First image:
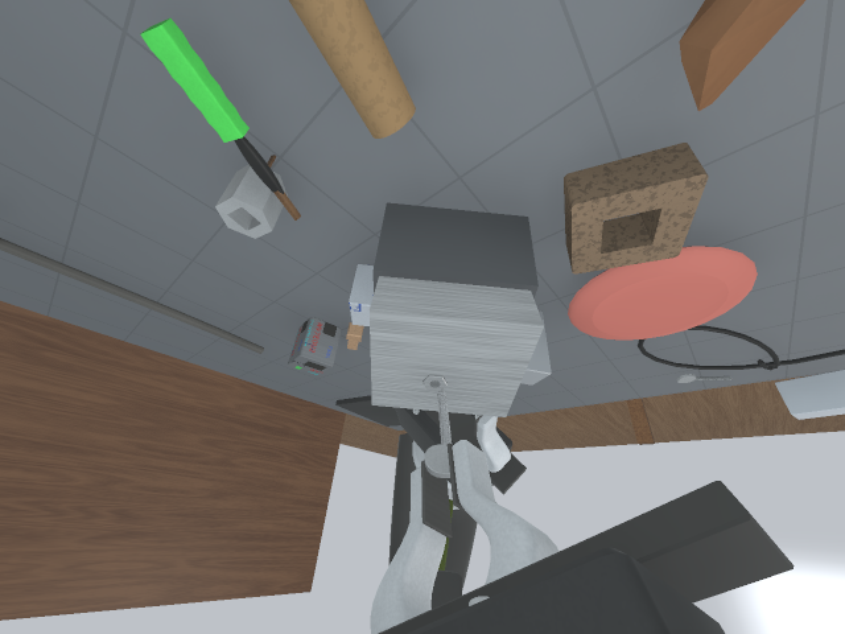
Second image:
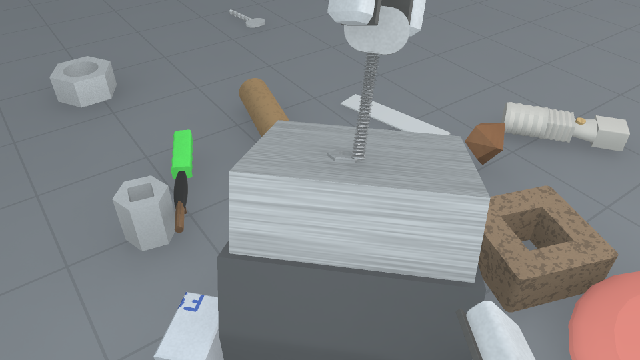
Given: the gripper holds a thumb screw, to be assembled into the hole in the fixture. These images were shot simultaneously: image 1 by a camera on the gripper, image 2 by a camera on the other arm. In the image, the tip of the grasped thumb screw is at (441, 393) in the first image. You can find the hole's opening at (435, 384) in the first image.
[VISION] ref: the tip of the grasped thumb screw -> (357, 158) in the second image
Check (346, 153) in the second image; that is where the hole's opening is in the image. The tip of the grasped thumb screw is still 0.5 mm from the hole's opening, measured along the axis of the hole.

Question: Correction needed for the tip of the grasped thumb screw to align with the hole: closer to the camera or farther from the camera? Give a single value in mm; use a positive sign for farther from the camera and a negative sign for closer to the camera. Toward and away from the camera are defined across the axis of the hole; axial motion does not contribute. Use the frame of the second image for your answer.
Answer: 6
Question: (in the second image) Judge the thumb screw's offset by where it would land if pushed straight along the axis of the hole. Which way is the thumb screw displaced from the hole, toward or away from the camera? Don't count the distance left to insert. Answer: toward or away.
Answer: toward
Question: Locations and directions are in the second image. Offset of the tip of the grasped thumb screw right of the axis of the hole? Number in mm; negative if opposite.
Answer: 3
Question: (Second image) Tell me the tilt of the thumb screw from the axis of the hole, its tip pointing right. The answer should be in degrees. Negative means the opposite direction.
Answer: -4
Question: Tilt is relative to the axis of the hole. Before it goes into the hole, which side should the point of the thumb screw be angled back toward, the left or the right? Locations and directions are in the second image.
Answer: It should be angled back toward the right.
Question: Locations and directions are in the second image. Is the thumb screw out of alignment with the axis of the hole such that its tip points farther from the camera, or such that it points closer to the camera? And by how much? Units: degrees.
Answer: Closer, 10°
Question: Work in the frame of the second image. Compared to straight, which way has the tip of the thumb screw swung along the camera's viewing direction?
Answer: Toward the camera
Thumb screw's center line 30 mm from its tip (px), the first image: (447, 451)
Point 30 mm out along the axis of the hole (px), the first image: (433, 450)
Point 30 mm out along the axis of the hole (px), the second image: (355, 43)
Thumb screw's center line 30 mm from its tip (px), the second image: (374, 45)
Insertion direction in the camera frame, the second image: [-0.06, 0.94, 0.35]
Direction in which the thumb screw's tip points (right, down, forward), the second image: [-0.13, 0.98, 0.18]
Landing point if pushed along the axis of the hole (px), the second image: (357, 160)
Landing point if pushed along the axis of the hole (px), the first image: (441, 392)
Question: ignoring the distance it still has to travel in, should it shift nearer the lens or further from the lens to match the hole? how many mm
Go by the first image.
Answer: nearer the lens, 6 mm
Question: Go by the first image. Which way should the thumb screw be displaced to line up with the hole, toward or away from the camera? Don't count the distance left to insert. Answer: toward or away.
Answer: toward
